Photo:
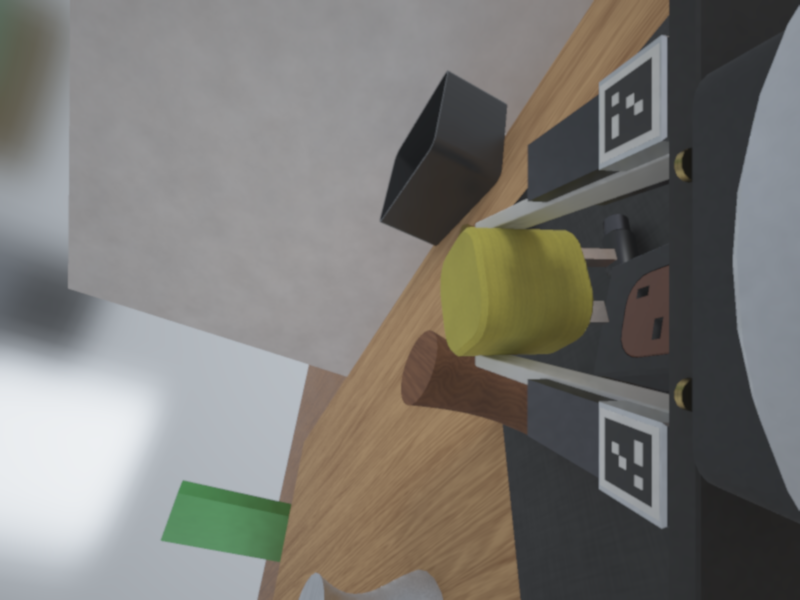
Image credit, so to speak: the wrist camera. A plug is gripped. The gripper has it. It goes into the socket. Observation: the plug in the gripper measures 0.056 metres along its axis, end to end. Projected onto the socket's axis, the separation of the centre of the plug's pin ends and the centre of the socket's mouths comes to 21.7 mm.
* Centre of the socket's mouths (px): (660, 309)
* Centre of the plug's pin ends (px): (599, 294)
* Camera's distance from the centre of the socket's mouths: 19.2 cm
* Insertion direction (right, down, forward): [0.94, 0.31, 0.13]
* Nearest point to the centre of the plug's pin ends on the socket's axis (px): (608, 290)
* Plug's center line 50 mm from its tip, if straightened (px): (476, 250)
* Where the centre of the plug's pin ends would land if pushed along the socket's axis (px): (649, 312)
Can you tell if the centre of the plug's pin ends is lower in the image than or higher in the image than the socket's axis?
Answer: Lower
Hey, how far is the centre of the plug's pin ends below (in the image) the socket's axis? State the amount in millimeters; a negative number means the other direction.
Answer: 2.4
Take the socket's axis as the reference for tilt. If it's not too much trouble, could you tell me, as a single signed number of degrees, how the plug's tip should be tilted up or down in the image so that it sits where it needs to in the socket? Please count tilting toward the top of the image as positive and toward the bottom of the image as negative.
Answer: -17°
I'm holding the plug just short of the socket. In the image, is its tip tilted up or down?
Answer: Up
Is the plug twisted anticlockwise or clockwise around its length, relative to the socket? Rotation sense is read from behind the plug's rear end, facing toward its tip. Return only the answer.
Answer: Anticlockwise
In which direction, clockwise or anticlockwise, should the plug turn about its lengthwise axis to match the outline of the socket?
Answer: Clockwise
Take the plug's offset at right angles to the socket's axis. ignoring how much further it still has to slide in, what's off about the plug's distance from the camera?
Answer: it's too far
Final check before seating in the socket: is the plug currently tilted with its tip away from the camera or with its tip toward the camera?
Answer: It is tilted with its tip 8° away from the camera.
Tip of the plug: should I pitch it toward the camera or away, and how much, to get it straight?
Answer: Toward, 8°
